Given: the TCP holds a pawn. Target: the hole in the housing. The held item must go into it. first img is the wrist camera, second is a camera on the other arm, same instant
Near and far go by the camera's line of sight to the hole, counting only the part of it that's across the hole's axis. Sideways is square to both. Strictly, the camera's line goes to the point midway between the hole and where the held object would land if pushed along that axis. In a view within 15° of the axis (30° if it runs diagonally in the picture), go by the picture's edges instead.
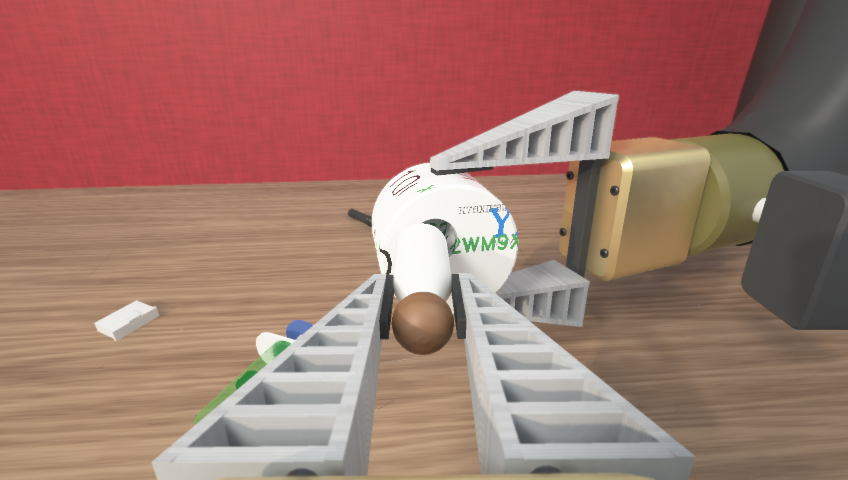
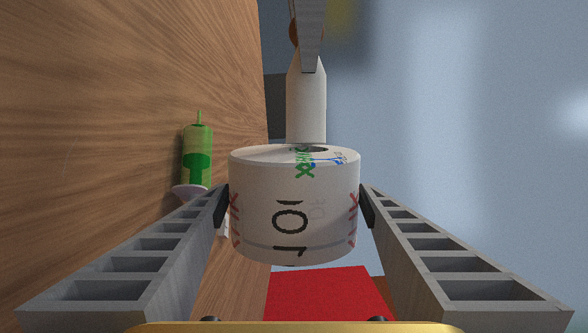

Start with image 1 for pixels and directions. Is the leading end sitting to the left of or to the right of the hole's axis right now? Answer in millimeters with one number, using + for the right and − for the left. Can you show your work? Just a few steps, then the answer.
Leading end at (422, 246), hole at (433, 241)
Gap along the axis ≈ 1.9 mm
Pushed straight in, it lands at (421, 244)
Its miss has a component of 12.3 px to the left
Scale that way ≈ 2.38 px/mm
Offset = 12.3 / 2.38 = 5.2 mm
So: -5.2
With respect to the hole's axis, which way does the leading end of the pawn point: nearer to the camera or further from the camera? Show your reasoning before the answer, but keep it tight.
Leading end at (422, 246)
50 mm back along its center line: (422, 309)
If it were straight, that would be at (451, 309)
The difference has a component of 10.4 px nearer to the camera
At about 2.71 px/mm, that's 10.4 / 2.71 = 3.8 mm
Its rear end leans asin(3.8 / 50) = 4° that way, so its leading end points further from the camera
So: Further
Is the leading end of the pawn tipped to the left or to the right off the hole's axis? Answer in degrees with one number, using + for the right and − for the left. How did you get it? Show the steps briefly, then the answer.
Leading end at (422, 246)
50 mm back along its center line: (422, 309)
If it were straight, that would be at (451, 309)
The difference has a component of 25.6 px to the left
At about 3.22 px/mm, that's 25.6 / 3.22 = 8.0 mm
Its rear end leans asin(8.0 / 50) = 9° that way, so its leading end points to the right
So: 9
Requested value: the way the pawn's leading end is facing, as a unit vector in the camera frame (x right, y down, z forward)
[-0.01, -0.38, 0.92]
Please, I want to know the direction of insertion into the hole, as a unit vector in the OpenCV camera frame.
[-0.18, -0.38, 0.91]
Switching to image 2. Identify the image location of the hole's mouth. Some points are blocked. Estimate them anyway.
(307, 149)
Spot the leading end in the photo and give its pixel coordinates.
(305, 143)
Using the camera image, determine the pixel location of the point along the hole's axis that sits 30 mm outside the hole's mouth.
(308, 86)
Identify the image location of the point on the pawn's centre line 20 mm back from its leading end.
(306, 104)
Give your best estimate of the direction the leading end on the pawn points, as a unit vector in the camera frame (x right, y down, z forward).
[-0.01, 1.00, 0.02]
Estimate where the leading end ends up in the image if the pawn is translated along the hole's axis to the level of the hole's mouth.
(305, 147)
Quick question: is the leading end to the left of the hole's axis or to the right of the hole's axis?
Left
